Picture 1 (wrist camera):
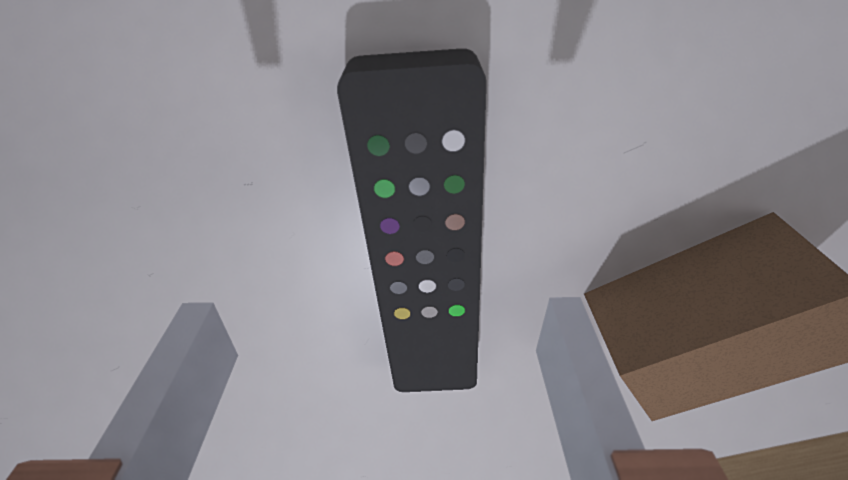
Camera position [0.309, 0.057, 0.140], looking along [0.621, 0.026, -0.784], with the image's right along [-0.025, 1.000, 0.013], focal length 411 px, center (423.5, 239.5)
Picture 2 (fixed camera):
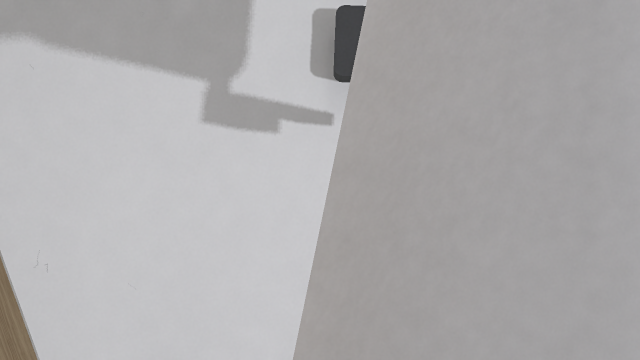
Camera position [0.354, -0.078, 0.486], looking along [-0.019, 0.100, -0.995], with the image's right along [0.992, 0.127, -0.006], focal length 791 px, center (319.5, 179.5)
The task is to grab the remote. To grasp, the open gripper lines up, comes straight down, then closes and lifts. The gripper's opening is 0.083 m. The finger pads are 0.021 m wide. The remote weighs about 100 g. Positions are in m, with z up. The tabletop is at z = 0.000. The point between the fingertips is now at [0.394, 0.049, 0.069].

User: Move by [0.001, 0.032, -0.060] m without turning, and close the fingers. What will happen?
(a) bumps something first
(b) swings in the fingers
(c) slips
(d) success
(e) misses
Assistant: a

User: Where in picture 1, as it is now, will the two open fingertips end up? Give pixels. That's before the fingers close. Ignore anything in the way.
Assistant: [370, 206] and [587, 203]

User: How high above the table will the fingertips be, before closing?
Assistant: 0.008 m

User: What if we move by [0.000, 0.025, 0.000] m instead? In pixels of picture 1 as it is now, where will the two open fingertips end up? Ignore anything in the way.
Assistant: [322, 329] and [634, 324]

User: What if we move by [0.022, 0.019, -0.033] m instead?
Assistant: [330, 297] and [560, 294]
